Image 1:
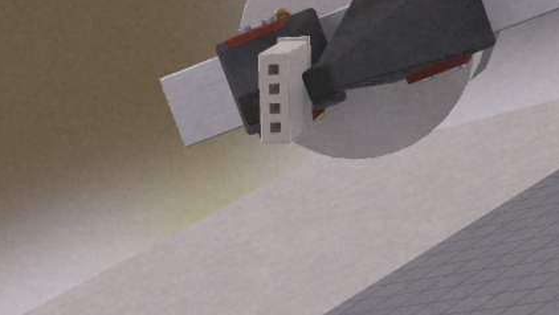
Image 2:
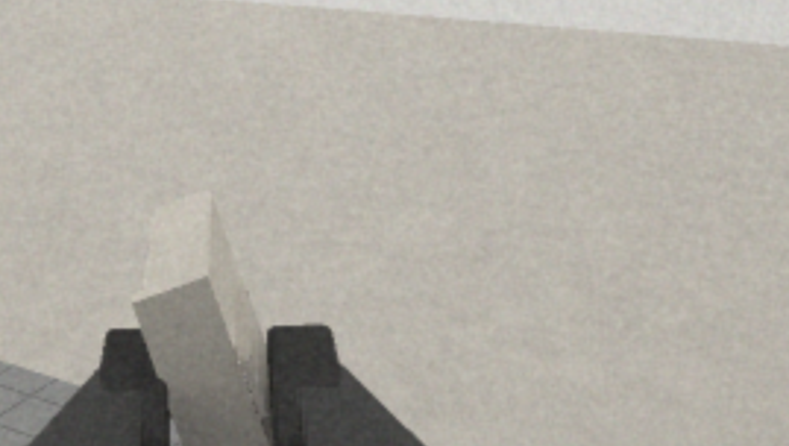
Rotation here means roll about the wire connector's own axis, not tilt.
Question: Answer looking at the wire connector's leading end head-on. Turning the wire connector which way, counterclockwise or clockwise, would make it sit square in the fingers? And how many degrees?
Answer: Counterclockwise, 19°
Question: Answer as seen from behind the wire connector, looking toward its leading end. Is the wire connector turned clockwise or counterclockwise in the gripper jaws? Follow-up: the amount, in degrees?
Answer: Counterclockwise, 19°
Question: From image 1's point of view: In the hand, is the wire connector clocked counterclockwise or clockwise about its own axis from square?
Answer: Clockwise
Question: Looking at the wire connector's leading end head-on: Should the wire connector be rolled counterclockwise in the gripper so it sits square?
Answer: Yes
